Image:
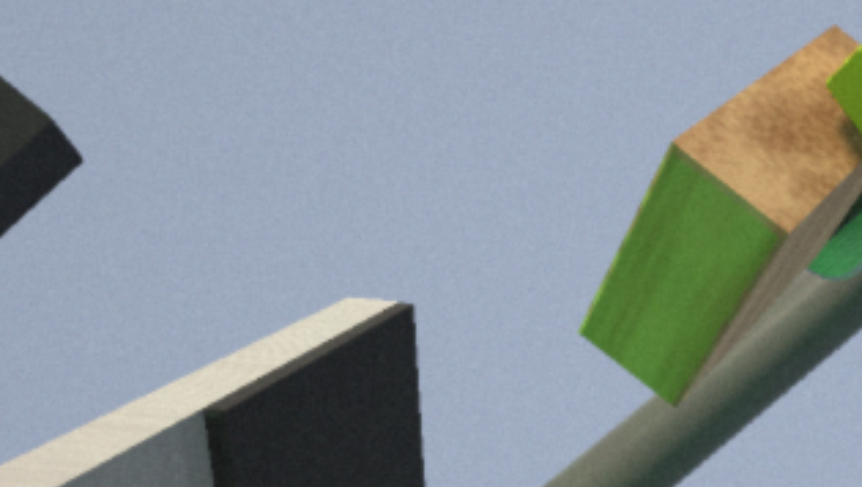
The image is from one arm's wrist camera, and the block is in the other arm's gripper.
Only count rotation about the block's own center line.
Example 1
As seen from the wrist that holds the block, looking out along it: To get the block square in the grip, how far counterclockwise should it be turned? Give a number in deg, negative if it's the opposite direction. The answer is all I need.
11

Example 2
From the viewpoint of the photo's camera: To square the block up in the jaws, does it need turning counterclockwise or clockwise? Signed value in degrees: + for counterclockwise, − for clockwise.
-11
